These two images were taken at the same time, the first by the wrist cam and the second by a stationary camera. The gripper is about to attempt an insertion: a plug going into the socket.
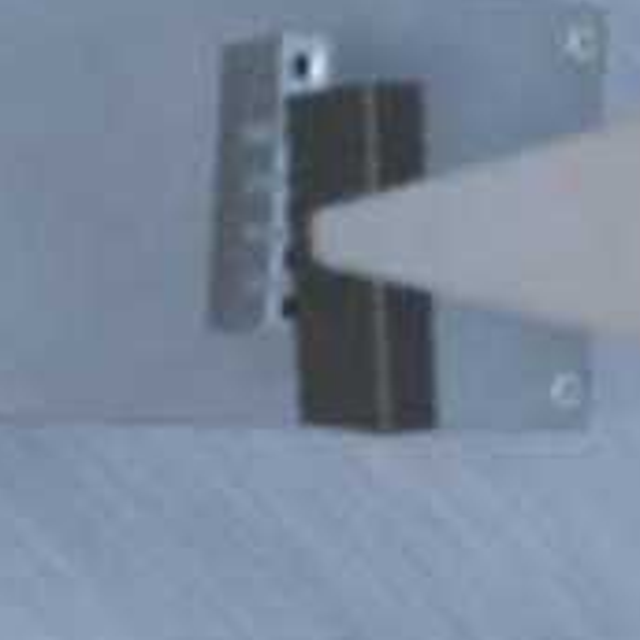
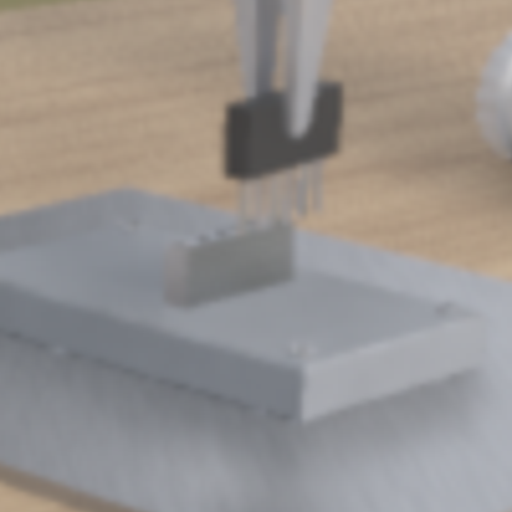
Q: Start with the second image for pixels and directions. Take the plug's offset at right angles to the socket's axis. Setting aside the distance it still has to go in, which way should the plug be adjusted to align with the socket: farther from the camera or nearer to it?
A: Nearer
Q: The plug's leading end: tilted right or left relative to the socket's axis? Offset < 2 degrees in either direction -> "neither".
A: neither
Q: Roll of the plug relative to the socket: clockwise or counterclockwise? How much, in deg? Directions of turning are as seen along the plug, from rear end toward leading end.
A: Counterclockwise, 7 degrees
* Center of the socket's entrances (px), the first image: (298, 186)
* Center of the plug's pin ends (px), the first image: (254, 258)
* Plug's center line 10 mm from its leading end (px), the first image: (308, 257)
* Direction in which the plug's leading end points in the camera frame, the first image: [-0.48, 0.00, 0.88]
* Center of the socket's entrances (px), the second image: (231, 230)
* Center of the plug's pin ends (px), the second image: (279, 223)
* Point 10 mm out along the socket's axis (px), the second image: (232, 180)
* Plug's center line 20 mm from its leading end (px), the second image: (284, 121)
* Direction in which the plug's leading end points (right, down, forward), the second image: [-0.02, 0.91, 0.42]
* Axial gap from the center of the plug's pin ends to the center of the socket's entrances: 1 mm
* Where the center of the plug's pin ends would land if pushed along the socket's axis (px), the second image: (279, 229)
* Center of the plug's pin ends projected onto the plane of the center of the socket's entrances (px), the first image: (247, 258)
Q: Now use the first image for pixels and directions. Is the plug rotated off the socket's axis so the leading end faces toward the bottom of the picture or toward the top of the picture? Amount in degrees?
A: 0 degrees
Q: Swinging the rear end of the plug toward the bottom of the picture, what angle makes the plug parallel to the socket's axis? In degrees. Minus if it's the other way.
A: 0
